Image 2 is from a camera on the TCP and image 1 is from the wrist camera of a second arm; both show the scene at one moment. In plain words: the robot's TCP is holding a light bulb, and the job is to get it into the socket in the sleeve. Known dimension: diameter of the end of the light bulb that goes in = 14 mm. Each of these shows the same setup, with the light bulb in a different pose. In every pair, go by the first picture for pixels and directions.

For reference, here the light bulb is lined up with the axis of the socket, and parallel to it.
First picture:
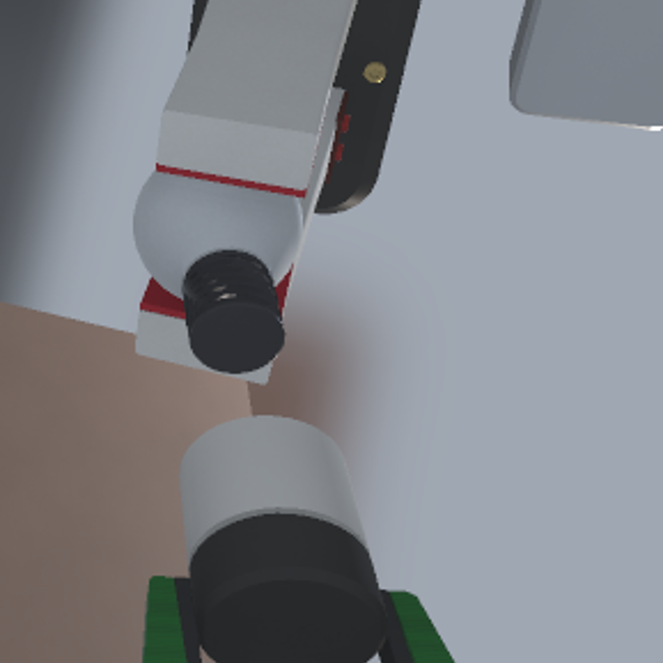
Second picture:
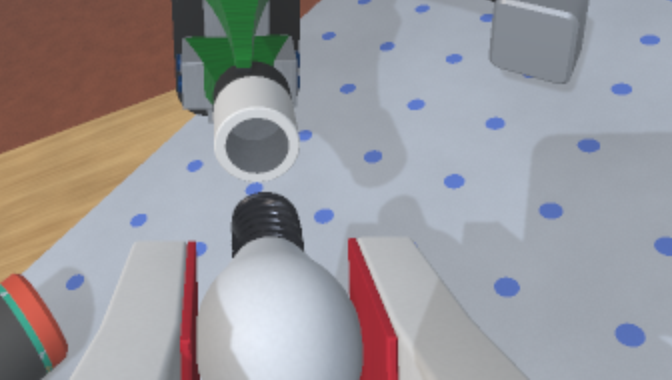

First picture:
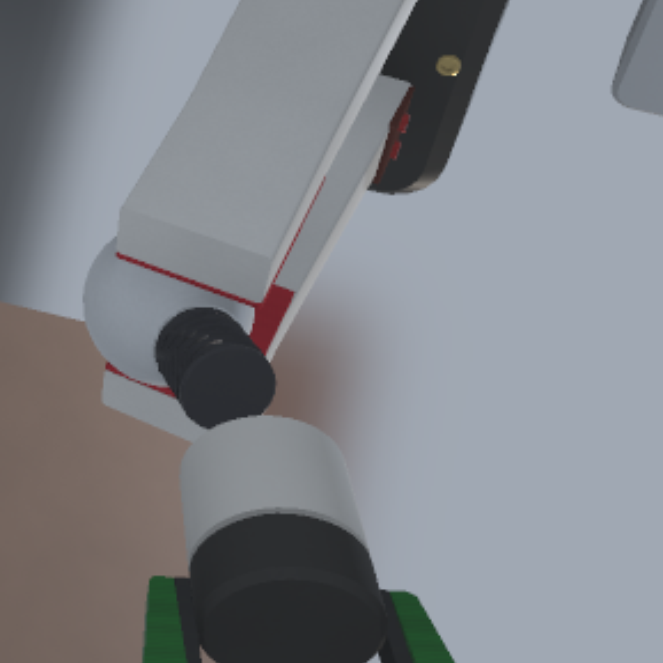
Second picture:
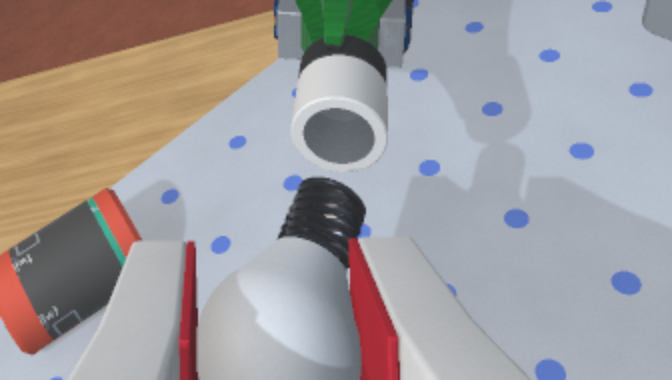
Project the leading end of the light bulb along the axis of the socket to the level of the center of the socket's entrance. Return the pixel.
x=242, y=473

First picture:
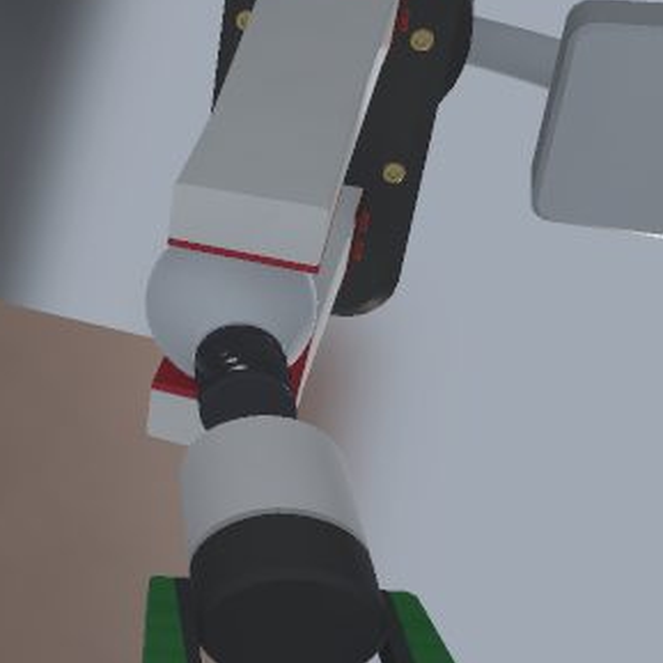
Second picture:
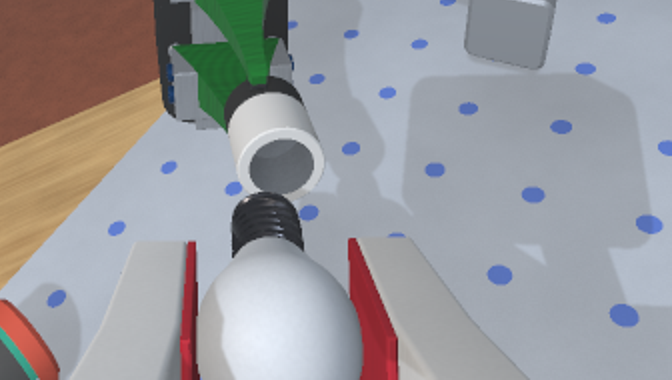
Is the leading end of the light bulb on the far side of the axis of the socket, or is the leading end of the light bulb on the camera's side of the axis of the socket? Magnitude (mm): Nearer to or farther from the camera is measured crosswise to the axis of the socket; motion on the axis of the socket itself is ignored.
far side, 7 mm
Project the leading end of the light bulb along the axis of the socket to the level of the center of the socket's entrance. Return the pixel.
x=265, y=512

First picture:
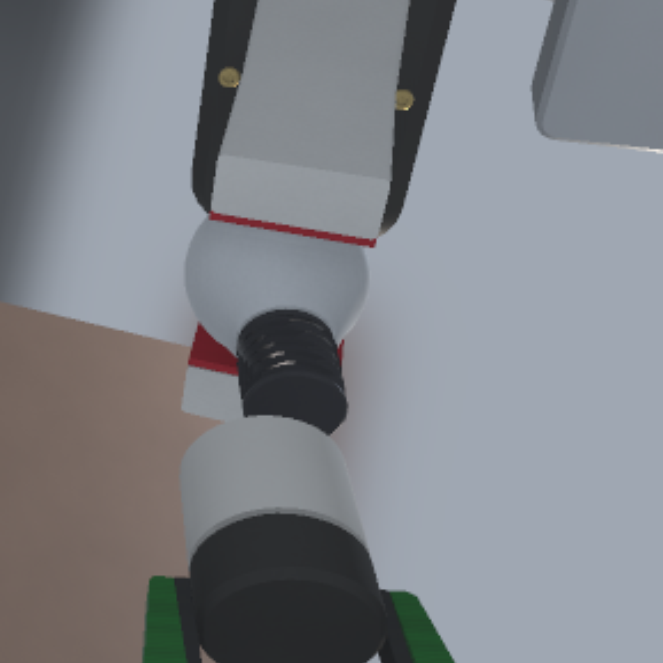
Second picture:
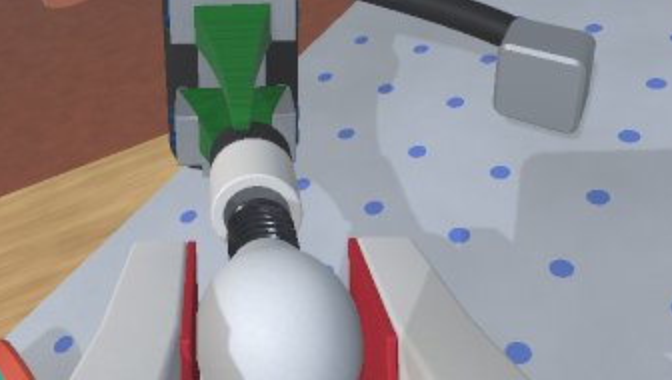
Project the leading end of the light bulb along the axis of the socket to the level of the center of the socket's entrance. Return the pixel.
x=310, y=477

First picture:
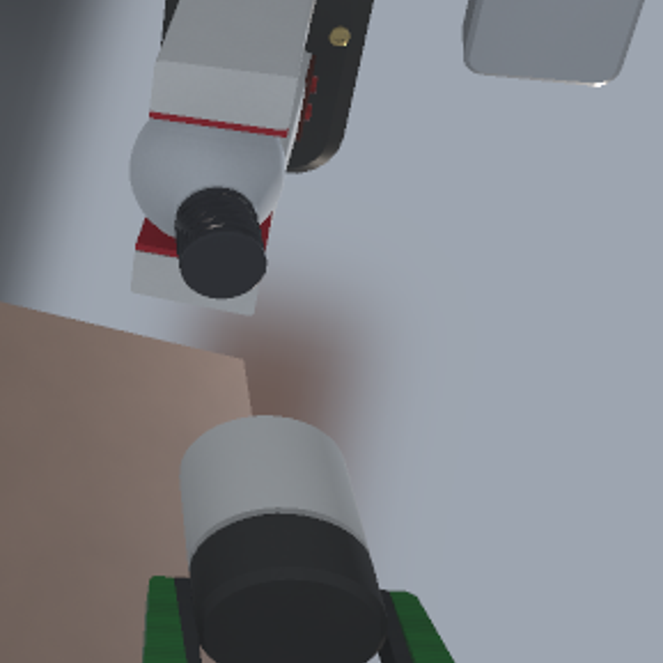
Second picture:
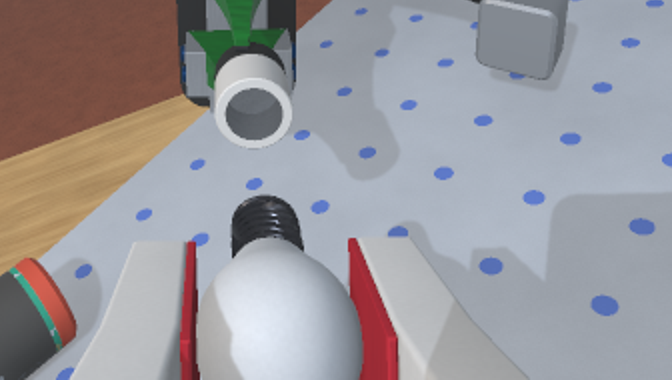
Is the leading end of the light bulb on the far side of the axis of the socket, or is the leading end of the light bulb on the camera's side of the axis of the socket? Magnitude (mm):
0 mm
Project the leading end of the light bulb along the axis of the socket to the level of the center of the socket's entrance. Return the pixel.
x=260, y=473
